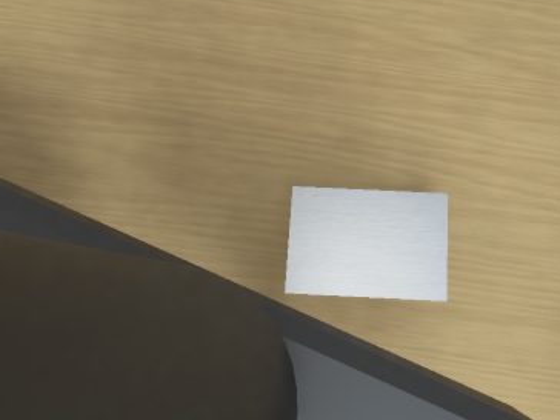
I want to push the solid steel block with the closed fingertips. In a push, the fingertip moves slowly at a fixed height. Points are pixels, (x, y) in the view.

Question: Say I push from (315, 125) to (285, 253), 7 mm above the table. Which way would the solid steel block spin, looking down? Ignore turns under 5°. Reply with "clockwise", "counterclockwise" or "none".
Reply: counterclockwise
